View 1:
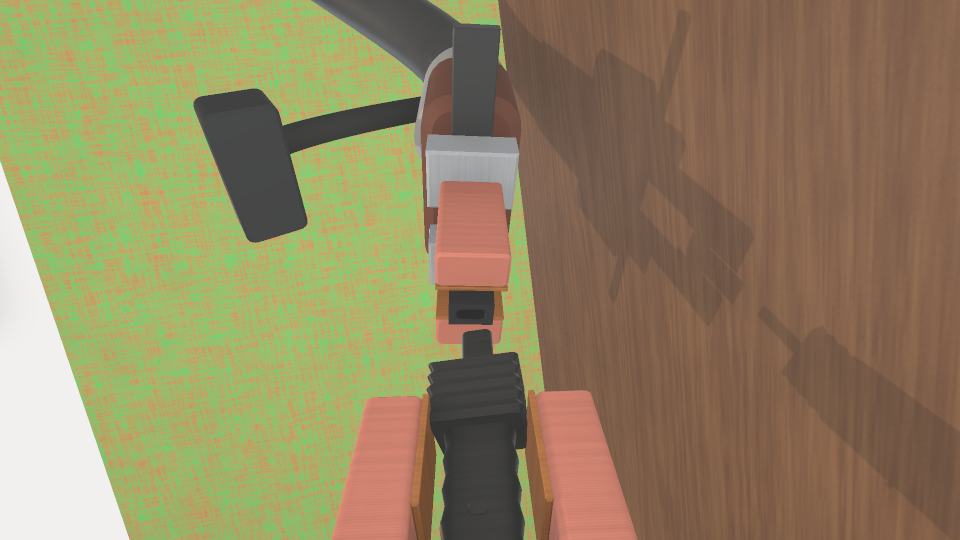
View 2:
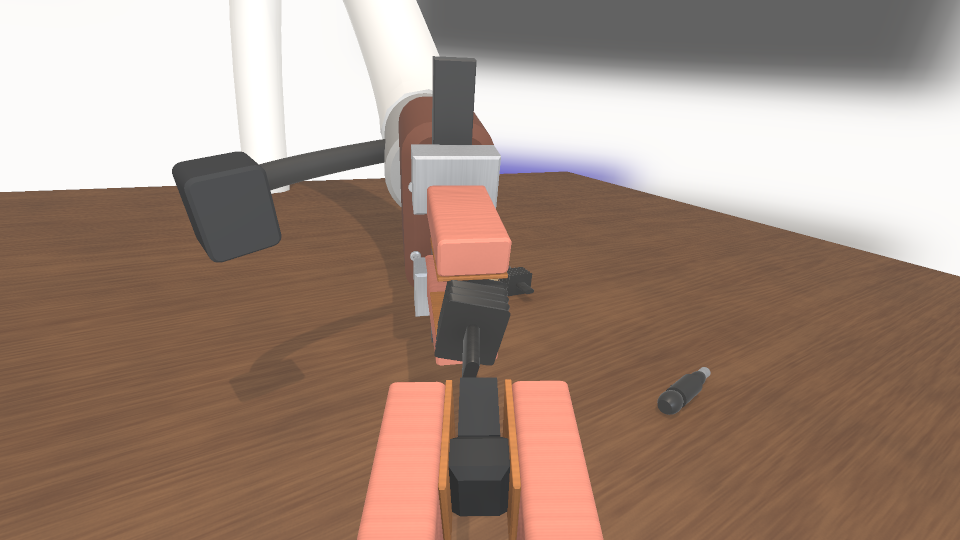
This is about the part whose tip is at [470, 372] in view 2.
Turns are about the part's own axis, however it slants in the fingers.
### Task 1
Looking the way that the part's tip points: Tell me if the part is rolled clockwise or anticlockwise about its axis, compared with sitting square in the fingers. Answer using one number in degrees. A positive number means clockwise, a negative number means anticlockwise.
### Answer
-9

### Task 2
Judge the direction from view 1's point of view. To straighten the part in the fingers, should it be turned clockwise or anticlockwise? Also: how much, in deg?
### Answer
clockwise, 9°

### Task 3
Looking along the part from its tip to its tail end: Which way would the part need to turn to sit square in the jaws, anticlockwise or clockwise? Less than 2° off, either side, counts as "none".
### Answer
anticlockwise
